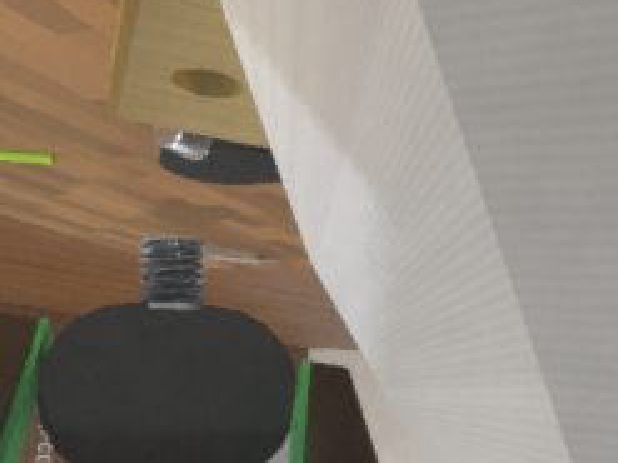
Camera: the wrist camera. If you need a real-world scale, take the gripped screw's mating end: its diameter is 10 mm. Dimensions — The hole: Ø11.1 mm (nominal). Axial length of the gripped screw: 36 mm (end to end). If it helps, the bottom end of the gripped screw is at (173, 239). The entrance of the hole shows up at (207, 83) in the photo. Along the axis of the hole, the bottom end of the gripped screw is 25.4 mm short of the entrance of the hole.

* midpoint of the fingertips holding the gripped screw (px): (177, 352)
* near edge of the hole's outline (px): (209, 70)
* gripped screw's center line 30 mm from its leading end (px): (170, 442)
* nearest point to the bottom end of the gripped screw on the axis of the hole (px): (190, 247)
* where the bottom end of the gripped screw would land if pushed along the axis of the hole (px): (190, 69)
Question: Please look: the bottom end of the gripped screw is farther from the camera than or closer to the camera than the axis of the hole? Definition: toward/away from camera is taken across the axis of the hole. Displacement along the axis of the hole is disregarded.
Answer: closer
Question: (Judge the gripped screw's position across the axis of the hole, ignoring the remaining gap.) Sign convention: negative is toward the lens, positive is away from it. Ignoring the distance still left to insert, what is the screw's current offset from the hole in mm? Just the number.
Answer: -4.7
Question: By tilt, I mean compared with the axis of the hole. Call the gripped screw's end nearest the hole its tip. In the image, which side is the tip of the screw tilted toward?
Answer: Left
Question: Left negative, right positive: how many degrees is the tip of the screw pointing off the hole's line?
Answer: -5°
